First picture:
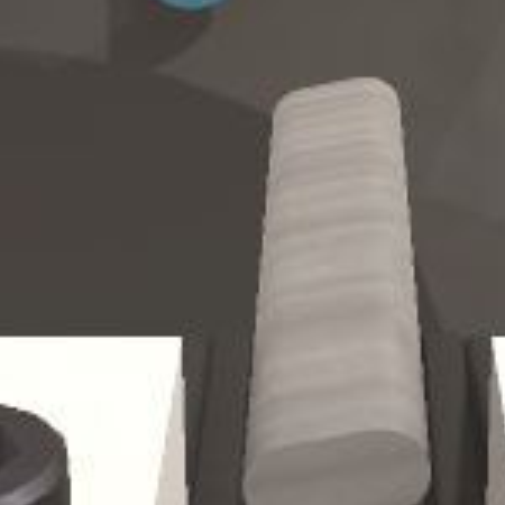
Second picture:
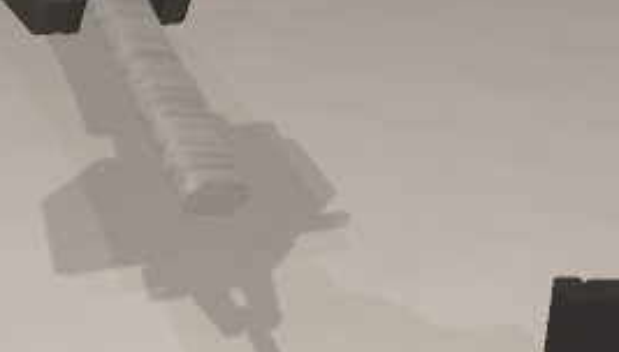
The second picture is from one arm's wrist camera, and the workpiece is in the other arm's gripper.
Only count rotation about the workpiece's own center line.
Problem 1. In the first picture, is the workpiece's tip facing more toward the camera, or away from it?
Away
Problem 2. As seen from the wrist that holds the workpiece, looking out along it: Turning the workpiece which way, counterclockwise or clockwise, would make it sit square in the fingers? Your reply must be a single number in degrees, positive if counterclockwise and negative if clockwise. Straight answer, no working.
-12
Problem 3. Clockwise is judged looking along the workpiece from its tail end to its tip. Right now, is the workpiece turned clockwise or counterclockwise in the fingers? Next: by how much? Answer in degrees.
Counterclockwise, 12°
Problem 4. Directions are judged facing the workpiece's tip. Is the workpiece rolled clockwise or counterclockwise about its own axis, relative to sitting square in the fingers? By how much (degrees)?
Clockwise, 12°
